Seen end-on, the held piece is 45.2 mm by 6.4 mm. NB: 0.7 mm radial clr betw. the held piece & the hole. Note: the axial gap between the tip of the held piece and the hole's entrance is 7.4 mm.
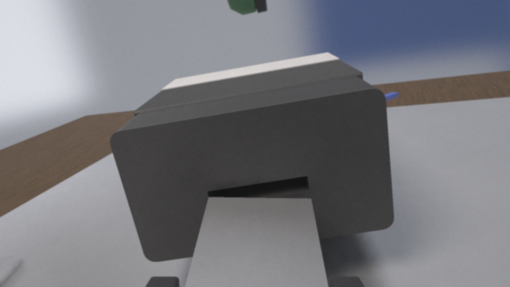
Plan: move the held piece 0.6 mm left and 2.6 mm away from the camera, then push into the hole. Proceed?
Not yet. That move goes the wrong way. Tilt the held piece's back end 6° toward the camera, pivoting on its tip. Twist it 10° counterclockwise, as seen from its back end. Move the held piece 0.6 mm left and 2.6 mm toward the camera. Then guide it straight in.
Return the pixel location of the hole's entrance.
(258, 191)
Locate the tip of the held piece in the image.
(259, 203)
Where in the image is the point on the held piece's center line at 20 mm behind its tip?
(258, 231)
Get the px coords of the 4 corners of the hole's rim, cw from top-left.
(207, 191), (307, 175), (309, 191), (210, 206)
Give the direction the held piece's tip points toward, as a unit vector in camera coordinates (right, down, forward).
[0.03, -0.40, 0.91]
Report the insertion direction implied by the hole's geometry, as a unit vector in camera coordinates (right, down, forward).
[0.01, -0.31, 0.95]
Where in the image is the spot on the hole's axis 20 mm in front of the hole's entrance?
(258, 212)
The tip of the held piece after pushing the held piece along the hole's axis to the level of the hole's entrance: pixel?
(259, 196)
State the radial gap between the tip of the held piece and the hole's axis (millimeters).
2.7
